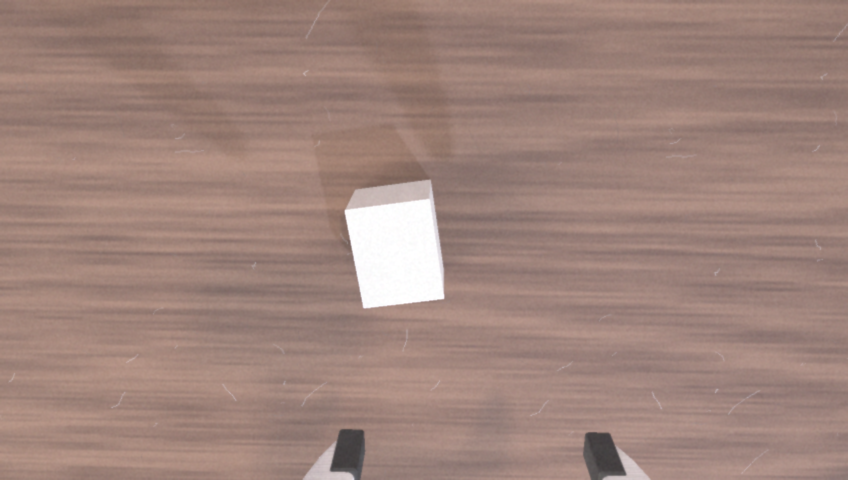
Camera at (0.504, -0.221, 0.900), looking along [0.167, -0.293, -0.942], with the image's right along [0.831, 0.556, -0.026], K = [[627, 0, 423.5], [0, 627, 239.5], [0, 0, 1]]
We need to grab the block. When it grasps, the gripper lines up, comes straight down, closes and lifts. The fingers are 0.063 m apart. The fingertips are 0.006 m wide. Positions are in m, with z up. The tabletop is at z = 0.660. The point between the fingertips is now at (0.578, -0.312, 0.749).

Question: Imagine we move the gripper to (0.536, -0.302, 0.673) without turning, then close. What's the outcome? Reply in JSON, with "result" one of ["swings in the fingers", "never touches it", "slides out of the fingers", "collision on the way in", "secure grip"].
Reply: {"result": "secure grip"}

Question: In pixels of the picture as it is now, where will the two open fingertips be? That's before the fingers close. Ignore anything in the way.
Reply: (310, 247) and (473, 247)

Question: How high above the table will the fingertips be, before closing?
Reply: 0.013 m

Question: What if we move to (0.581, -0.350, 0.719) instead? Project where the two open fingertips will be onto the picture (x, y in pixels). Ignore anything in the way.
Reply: (327, 464) and (505, 467)

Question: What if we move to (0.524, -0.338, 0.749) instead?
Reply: (159, 412) and (377, 415)

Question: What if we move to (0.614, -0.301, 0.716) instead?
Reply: (481, 408) and (667, 410)

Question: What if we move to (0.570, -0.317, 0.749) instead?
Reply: (333, 442) and (551, 444)

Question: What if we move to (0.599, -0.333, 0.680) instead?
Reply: (402, 393) and (557, 395)

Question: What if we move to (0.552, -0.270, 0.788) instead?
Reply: (343, 363) and (653, 366)

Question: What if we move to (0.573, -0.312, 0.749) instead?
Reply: (350, 433) and (570, 435)
